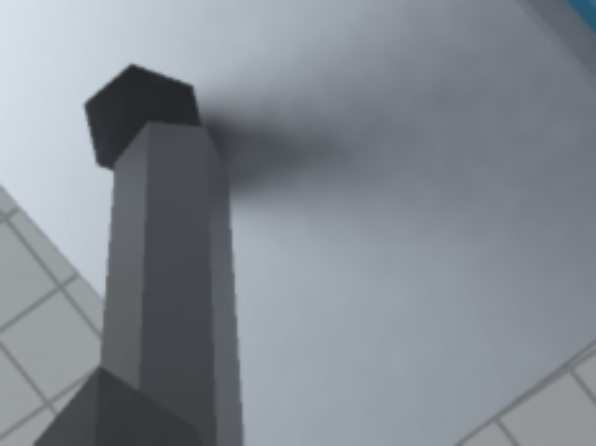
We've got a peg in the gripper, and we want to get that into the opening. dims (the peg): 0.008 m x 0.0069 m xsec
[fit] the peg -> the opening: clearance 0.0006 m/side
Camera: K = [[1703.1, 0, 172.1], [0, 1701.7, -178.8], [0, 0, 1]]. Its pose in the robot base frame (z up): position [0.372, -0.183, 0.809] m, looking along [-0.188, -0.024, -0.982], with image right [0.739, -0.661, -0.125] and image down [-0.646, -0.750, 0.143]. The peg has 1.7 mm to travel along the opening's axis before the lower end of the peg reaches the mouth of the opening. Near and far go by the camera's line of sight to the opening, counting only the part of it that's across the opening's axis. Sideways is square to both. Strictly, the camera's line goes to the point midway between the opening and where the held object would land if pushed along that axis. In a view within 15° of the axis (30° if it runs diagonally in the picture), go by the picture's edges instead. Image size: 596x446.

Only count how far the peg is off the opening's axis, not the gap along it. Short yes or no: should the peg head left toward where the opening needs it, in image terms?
Yes
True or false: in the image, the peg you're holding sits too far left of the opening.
False
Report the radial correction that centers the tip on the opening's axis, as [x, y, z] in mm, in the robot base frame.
[0.1, 3.3, 0.0]
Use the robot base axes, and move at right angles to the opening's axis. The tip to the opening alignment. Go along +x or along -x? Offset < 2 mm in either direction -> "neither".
neither
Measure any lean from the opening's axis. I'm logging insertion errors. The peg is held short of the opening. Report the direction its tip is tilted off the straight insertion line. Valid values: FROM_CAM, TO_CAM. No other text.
TO_CAM
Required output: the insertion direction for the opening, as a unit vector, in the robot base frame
[0.00, 0.00, -1.00]
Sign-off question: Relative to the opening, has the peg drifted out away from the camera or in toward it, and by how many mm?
Out away from the camera, 2 mm
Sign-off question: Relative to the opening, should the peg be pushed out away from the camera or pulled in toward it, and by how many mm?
In toward the camera, 2 mm
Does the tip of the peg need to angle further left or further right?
Further right
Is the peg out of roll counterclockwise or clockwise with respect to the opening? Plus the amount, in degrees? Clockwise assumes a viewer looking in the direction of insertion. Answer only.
11° counterclockwise
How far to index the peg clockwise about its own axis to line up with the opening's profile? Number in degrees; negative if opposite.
11
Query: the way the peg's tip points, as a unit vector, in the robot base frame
[0.00, 0.19, -0.98]
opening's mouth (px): (144, 125)
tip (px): (171, 169)
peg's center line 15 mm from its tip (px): (170, 285)
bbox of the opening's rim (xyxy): [85, 65, 205, 184]
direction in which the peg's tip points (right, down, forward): [0.00, -0.28, 0.96]
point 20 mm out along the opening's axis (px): (97, 232)
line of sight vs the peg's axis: 28°
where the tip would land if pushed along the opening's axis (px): (174, 160)
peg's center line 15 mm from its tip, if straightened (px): (140, 252)
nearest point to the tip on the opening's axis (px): (141, 133)
